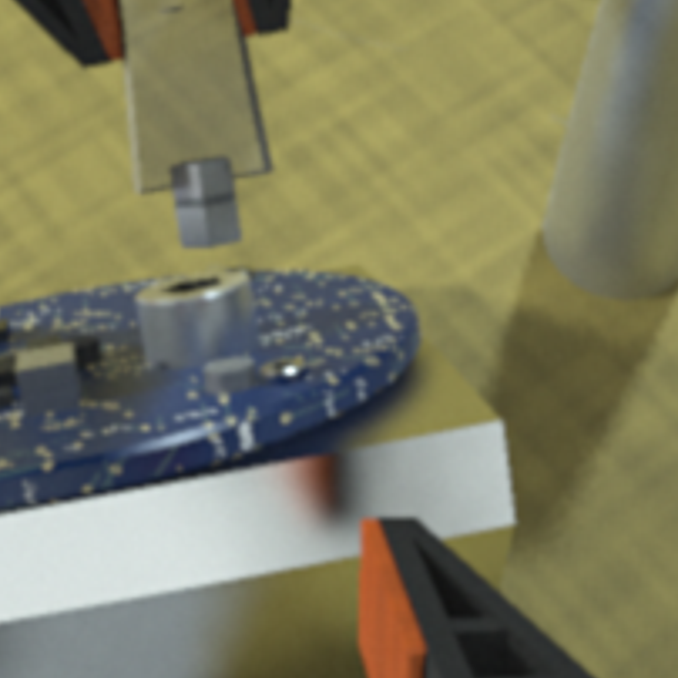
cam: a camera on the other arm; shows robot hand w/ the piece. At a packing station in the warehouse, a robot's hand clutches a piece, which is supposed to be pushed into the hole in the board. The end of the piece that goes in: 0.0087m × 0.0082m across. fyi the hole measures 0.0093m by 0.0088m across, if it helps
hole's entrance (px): (192, 285)
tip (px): (213, 243)
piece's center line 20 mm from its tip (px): (192, 102)
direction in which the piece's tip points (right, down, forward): [0.15, 0.97, 0.19]
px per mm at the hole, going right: 7.1
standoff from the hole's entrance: 5.8 mm
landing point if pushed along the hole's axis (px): (220, 283)
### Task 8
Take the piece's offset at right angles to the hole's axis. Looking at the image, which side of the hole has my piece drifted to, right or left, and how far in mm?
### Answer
Right, 3.9 mm
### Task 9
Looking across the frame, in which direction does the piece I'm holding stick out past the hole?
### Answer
To the right.
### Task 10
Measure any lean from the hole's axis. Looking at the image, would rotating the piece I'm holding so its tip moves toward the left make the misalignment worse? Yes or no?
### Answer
Yes
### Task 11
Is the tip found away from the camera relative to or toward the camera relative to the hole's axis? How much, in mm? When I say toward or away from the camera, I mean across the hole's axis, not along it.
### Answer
Can't tell exactly from this view: probably between 4.0 mm toward and 6.0 mm away. A closer look or another angle would help.
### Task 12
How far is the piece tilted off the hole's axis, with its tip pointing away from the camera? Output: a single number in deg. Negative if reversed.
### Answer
-3
